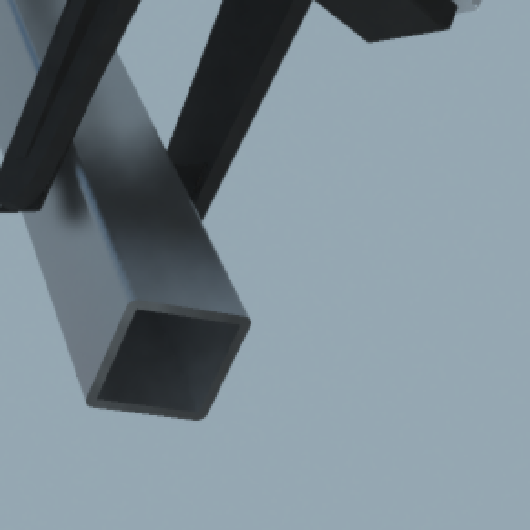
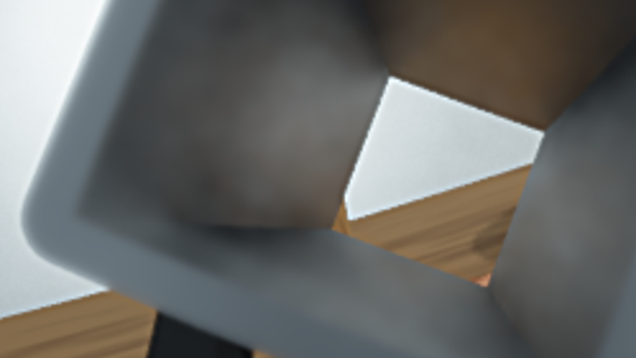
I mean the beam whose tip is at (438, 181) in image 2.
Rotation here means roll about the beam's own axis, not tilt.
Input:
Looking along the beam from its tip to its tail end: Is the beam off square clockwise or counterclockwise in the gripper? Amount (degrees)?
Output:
20.9° counterclockwise
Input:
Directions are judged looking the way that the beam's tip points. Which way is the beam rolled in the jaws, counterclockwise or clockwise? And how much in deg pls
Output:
20.9° clockwise
